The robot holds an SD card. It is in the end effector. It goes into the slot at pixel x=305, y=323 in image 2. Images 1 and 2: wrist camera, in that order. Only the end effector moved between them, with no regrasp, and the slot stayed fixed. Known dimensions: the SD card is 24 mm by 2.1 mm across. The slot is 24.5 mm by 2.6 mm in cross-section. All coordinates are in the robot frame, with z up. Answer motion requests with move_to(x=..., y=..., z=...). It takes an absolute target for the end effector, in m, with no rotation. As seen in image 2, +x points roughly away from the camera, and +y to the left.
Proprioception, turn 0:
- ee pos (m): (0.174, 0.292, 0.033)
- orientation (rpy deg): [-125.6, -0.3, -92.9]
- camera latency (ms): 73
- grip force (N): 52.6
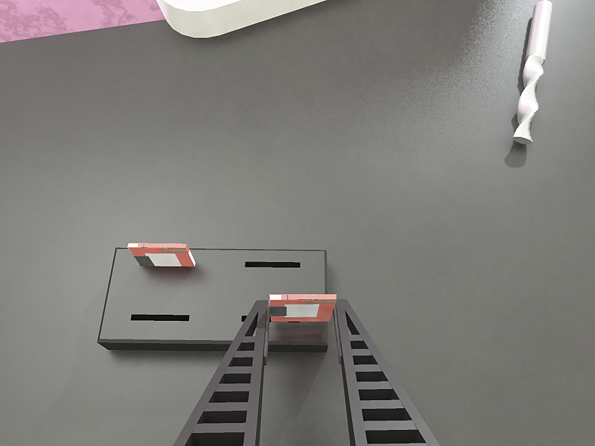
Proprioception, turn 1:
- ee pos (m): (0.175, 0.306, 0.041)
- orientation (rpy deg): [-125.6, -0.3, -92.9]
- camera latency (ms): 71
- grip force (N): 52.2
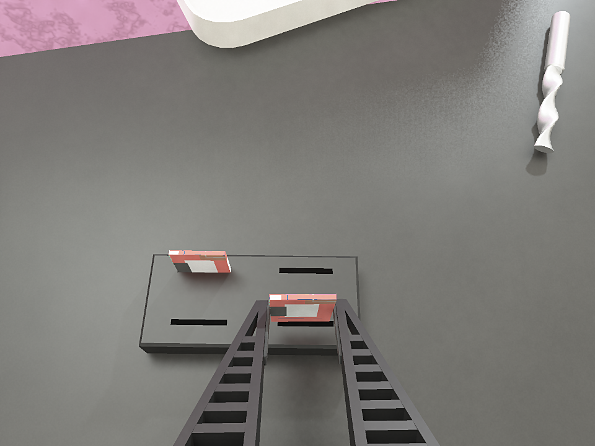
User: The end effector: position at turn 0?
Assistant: (0.174, 0.292, 0.033)
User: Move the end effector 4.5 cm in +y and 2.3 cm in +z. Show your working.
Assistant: Now at (0.175, 0.306, 0.041)
Move by (0.000, 0.045, 0.023)
x: 0.175 + 0.000 = 0.175
y: 0.306 + 0.045 = 0.351
z: 0.041 + 0.023 = 0.064
=> move_to(x=0.175, y=0.351, z=0.064)
